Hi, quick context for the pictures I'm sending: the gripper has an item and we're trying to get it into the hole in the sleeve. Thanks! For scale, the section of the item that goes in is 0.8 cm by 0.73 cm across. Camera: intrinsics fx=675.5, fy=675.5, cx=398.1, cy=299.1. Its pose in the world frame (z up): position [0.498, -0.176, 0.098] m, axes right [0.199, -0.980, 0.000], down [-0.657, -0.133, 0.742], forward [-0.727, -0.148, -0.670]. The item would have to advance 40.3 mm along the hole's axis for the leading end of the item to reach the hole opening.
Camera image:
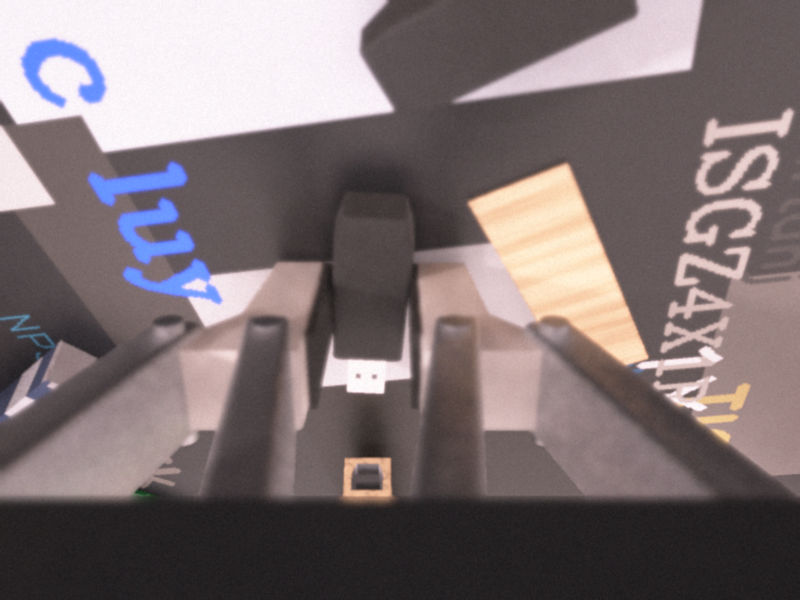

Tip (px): [365, 380]
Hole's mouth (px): [367, 476]
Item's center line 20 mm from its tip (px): [369, 317]
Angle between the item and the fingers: 70°
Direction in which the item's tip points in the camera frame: [-0.07, 0.73, 0.68]
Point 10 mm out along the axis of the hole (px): [365, 458]
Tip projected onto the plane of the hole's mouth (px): [371, 466]
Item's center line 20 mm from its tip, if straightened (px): [362, 323]
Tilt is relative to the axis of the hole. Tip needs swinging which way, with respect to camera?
Away from the camera.
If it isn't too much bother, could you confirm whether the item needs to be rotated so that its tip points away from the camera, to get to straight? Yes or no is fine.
Yes
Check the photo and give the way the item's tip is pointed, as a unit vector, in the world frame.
[-0.99, -0.13, 0.09]
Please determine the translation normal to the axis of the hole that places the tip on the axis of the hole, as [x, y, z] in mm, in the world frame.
[-0.2, 1.0, 3.0]
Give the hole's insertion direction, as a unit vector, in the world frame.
[-0.98, -0.20, 0.00]
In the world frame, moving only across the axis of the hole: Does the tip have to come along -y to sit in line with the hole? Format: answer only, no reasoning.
No
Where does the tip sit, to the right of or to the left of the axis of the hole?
Right
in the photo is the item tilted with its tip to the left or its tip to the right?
left
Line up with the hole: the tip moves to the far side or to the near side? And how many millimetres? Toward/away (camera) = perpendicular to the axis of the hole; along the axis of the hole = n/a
3 mm to the near side
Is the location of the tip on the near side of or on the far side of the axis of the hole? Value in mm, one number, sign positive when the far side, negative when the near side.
3
